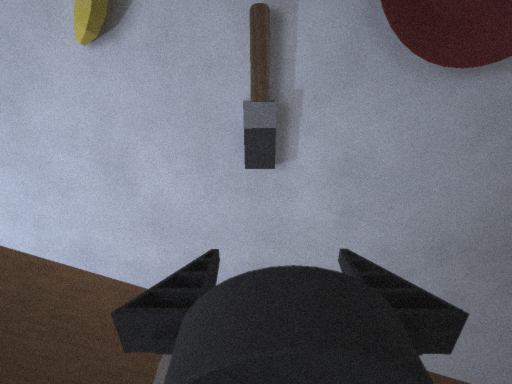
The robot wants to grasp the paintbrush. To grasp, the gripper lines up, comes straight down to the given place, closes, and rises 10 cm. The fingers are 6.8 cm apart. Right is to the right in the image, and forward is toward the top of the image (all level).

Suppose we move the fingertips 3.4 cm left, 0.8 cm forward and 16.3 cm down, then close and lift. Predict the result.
A finger hits the paintbrush on the way in.
